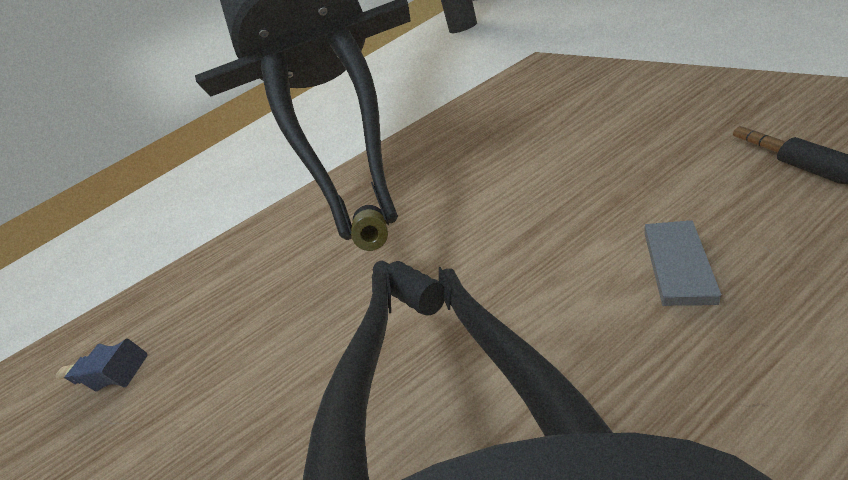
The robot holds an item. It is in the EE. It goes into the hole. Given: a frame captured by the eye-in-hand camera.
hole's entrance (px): [369, 234]
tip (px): [379, 268]
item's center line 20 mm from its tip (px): [405, 283]
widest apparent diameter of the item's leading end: 17 px
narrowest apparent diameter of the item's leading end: 14 px
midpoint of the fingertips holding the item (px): [413, 277]
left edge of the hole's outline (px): [361, 234]
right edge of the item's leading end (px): [387, 266]
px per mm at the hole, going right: 2.2
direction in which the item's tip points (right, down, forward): [-0.62, -0.26, 0.75]
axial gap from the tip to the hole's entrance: 10.2 mm
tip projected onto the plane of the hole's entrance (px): [379, 260]

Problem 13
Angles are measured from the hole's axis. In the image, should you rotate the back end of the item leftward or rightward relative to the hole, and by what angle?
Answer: Leftward, 29.9°

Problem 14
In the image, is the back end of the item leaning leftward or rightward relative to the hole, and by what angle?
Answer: Rightward, 29.9°

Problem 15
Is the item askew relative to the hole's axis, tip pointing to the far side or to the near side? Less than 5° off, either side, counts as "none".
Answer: none

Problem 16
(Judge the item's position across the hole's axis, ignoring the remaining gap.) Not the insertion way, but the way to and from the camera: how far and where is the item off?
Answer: 13.4 mm too far from the camera

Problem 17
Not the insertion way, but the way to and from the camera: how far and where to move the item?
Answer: 13.4 mm closer to the camera
